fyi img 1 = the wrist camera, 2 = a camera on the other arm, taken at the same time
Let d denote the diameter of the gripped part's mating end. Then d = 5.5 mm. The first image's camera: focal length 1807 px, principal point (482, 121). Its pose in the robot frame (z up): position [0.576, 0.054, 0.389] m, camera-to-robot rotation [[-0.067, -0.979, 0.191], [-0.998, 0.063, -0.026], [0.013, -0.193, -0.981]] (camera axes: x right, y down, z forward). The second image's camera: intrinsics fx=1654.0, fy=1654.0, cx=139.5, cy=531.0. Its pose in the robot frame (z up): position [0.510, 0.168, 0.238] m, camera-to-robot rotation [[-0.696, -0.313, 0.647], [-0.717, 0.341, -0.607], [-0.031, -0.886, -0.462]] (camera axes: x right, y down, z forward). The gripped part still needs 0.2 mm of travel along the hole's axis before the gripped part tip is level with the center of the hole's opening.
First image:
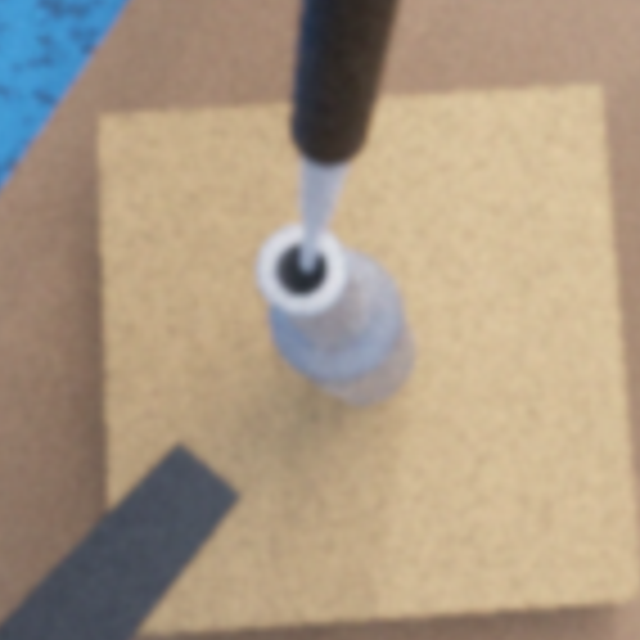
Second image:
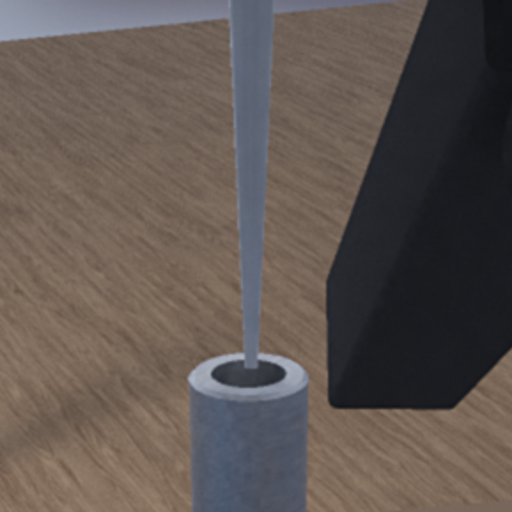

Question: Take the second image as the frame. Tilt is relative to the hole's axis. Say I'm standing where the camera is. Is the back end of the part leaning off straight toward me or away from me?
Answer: Away
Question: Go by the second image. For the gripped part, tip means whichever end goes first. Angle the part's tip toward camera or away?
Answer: away
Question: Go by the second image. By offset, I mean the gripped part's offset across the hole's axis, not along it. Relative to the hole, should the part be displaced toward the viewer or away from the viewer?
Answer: Toward the viewer
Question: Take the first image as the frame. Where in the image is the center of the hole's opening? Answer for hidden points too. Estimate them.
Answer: (301, 269)
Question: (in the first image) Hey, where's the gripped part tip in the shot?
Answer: (307, 265)
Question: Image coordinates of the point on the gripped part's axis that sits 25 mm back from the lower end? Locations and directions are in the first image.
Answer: (316, 208)
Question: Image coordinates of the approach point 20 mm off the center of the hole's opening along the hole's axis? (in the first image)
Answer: (285, 247)
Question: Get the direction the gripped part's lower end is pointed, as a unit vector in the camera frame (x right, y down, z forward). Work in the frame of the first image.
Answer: [-0.13, 0.31, 0.94]
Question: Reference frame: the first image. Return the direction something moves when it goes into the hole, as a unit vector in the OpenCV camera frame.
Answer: [-0.01, 0.19, 0.98]
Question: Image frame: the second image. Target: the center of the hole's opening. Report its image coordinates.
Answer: (248, 373)
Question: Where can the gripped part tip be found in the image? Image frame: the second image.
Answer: (251, 367)
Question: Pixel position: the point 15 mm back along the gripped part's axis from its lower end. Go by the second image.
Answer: (251, 190)
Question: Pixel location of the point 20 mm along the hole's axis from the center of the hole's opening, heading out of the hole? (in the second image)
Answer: (248, 141)
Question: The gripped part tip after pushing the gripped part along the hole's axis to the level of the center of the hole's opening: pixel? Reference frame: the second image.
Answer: (251, 369)
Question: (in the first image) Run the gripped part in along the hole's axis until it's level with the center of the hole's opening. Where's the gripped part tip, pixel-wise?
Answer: (307, 265)
